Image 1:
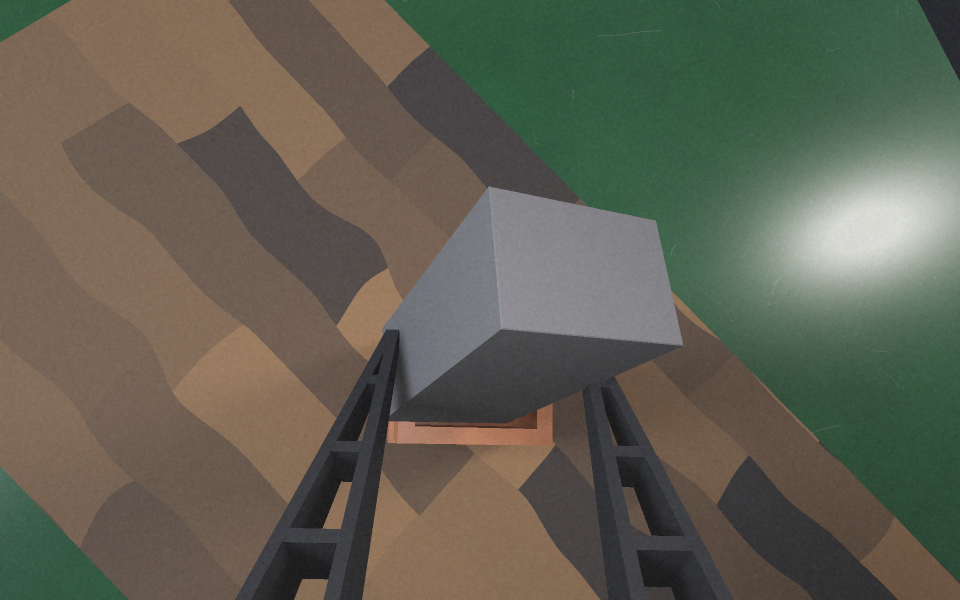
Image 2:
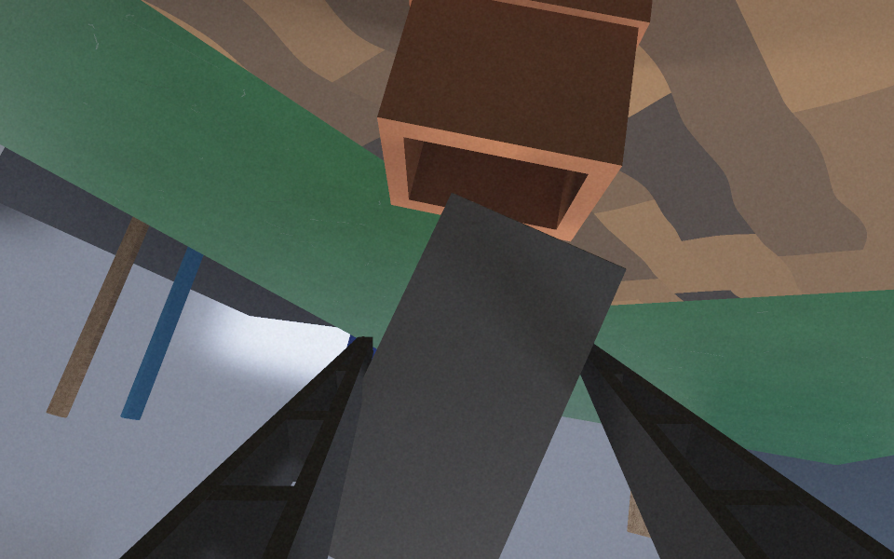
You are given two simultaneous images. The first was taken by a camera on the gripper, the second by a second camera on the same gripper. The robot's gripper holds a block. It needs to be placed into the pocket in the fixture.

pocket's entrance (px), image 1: [478, 382]
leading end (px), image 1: [445, 376]
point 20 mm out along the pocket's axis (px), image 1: [489, 379]
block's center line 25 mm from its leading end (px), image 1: [474, 354]
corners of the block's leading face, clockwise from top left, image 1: [382, 327], [499, 337], [506, 423], [382, 421]
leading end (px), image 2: [530, 242]
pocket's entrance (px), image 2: [487, 188]
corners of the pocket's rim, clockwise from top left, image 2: [403, 137], [588, 174], [556, 229], [408, 199]
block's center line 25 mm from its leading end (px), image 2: [490, 330]
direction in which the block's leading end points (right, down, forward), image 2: [0.43, -0.90, 0.08]
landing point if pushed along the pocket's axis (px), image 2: [538, 200]
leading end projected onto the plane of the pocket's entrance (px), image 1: [440, 378]
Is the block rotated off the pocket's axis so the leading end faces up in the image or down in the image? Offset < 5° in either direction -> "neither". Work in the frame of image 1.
down
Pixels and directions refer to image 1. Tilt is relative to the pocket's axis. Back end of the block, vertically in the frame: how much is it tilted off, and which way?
11.9°, up
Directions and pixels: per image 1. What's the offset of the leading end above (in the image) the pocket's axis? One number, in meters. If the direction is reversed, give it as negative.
0.0012
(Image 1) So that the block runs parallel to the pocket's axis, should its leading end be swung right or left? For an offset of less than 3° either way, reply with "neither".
right
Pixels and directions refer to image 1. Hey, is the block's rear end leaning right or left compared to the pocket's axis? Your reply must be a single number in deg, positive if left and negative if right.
-13.4
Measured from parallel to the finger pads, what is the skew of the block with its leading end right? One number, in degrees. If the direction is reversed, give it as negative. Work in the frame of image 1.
-24.4
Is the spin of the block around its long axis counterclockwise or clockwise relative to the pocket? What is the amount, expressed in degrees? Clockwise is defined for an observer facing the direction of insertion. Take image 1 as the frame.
1.6° counterclockwise
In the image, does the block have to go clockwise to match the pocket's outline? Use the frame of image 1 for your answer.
Yes.
